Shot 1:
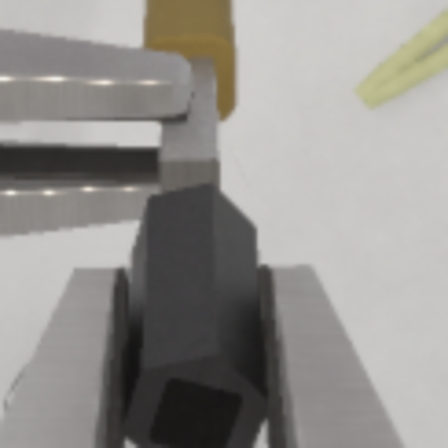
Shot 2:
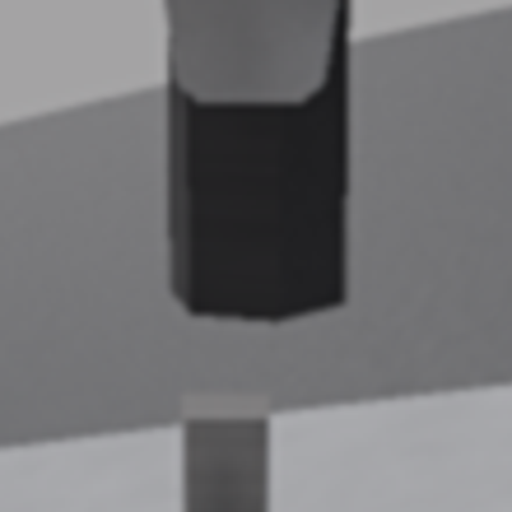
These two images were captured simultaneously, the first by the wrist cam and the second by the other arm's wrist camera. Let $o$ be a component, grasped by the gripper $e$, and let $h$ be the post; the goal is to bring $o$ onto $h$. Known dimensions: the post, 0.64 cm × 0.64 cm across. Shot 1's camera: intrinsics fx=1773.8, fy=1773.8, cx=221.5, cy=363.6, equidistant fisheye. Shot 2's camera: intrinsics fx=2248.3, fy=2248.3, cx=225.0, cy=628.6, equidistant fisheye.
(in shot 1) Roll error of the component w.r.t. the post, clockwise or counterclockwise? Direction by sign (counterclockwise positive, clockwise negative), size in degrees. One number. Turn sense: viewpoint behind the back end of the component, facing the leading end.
-17
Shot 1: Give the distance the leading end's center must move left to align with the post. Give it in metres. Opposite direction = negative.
0.0003
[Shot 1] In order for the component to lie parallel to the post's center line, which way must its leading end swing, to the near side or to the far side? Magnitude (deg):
0°
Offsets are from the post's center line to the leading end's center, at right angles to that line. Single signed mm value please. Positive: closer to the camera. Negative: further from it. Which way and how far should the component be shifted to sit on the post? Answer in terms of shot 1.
2.2
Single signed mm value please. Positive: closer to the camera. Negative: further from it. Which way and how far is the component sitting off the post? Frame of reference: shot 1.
-2.2
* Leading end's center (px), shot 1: (193, 237)
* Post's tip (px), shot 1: (190, 186)
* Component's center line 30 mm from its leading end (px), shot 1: (195, 384)
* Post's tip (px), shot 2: (225, 405)
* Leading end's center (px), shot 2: (256, 300)
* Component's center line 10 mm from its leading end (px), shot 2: (257, 162)
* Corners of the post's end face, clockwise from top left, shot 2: (182, 392), (268, 392), (270, 419), (180, 419)
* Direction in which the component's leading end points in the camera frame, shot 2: [0.00, 0.92, 0.40]
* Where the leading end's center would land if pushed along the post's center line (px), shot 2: (256, 404)
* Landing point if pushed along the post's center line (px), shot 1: (192, 205)
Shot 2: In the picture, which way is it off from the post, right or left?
right
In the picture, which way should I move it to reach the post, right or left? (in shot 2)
left
